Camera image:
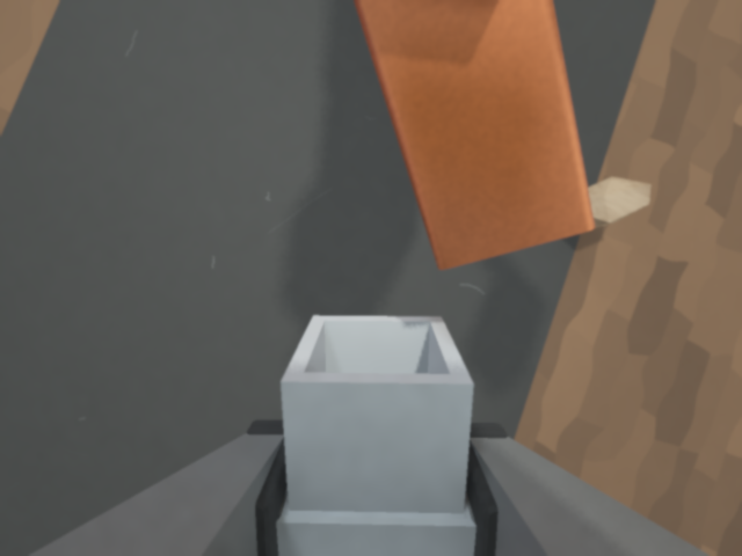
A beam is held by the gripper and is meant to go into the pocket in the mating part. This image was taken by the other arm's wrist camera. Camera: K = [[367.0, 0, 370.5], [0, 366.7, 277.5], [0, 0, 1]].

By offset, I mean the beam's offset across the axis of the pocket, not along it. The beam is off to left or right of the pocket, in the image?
Right
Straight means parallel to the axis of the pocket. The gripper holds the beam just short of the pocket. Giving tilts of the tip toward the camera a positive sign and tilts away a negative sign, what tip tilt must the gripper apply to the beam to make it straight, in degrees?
+5°
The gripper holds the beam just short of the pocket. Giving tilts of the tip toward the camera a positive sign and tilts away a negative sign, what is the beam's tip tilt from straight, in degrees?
-5°
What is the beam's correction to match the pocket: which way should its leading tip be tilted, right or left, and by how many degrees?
Left, 19 degrees
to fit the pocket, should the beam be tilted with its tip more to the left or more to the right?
left
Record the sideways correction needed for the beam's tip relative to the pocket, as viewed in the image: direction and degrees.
Left, 19°
